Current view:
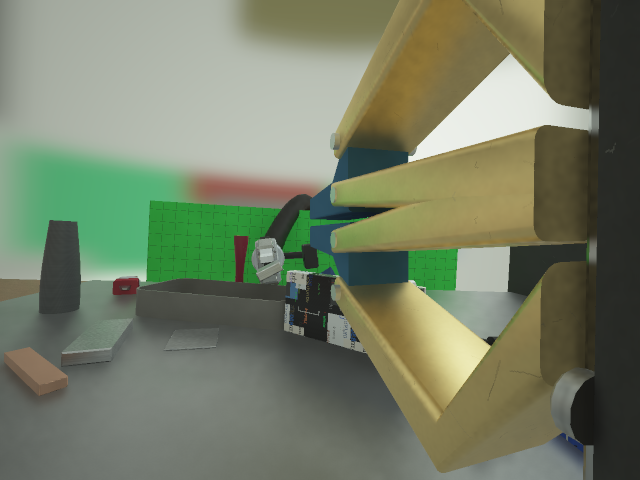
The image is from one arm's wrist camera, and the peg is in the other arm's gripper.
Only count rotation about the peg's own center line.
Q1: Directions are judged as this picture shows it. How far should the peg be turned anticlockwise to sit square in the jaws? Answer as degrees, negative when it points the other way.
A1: -19
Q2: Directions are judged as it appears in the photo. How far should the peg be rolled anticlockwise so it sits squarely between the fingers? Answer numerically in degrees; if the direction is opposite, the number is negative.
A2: -19
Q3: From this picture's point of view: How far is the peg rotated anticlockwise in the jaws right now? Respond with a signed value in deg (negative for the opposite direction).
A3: +19
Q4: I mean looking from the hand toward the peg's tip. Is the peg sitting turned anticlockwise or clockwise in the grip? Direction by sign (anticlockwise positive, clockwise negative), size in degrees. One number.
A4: -19
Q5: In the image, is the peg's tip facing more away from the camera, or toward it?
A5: toward
